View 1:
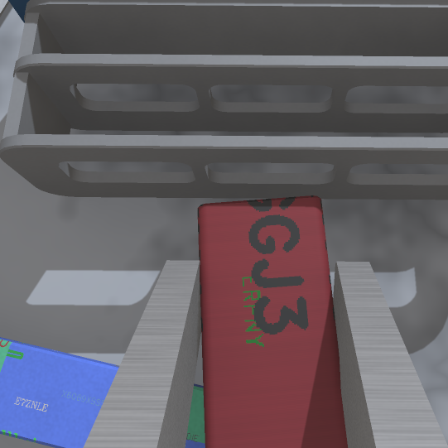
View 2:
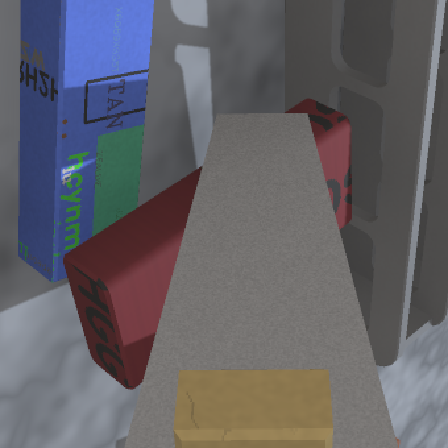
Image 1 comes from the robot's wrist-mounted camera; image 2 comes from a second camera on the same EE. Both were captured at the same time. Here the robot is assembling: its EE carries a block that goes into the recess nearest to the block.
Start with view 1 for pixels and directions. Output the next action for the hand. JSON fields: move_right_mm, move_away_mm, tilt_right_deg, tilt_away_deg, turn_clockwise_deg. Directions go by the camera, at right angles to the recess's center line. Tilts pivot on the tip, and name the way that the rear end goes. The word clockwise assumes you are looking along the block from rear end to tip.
{"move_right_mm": 2.5, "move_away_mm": -0.1, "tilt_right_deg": -5, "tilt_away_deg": 0, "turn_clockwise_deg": 0}
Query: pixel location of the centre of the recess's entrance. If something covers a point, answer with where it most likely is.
[271, 173]
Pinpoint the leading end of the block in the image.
[259, 206]
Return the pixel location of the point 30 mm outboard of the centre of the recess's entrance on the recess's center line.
[270, 308]
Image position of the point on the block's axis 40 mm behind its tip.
[273, 399]
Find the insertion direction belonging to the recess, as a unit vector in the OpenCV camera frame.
[0.01, -0.93, 0.36]
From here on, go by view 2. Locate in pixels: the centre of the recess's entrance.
[354, 156]
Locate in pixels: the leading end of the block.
[329, 160]
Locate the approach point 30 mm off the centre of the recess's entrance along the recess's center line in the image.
[252, 219]
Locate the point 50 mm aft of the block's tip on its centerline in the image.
[140, 295]
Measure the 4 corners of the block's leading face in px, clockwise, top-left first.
[306, 97], [350, 117], [351, 221], [311, 199]
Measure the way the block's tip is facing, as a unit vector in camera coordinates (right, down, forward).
[0.70, -0.51, 0.51]
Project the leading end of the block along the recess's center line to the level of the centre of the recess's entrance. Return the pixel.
[354, 145]
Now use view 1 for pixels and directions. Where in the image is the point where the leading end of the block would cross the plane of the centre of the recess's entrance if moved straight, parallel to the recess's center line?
[260, 173]
